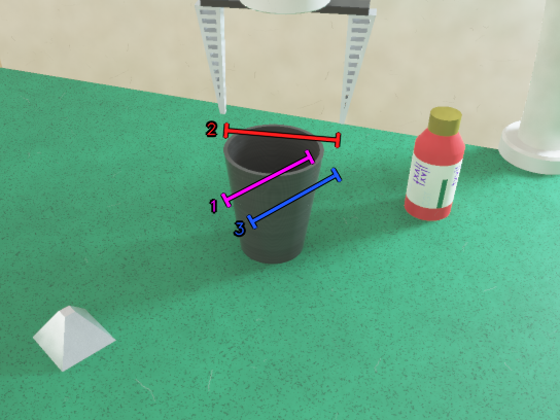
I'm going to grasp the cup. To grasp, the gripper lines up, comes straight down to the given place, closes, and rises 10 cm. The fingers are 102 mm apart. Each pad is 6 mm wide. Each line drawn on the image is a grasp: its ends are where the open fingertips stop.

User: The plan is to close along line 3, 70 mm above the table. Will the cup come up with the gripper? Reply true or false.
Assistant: false
